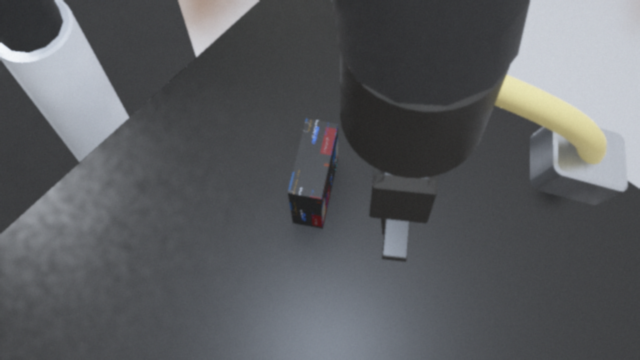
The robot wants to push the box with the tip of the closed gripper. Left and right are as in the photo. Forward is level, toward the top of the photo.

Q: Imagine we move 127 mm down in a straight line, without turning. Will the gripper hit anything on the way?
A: No
